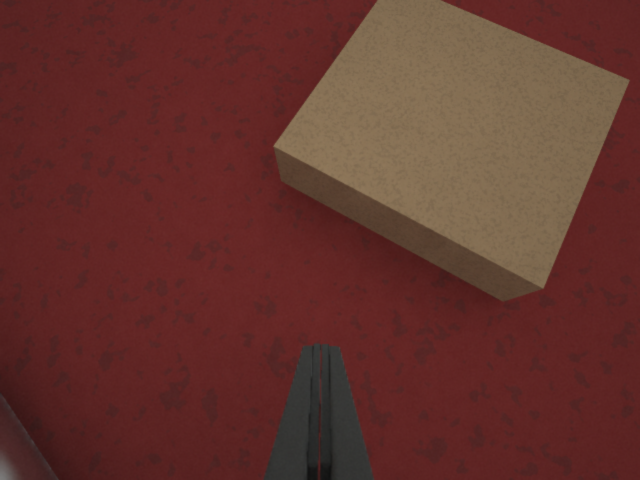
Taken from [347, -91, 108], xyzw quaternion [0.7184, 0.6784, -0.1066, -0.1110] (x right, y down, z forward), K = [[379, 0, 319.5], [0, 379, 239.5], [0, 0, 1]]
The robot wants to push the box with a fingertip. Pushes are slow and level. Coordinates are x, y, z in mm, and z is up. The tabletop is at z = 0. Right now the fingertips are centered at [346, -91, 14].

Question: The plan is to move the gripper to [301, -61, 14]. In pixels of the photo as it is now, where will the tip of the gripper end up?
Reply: [421, 179]

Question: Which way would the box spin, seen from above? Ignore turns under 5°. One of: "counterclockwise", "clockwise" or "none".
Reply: none

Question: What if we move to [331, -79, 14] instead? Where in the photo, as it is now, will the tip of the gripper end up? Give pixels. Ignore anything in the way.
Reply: [366, 289]
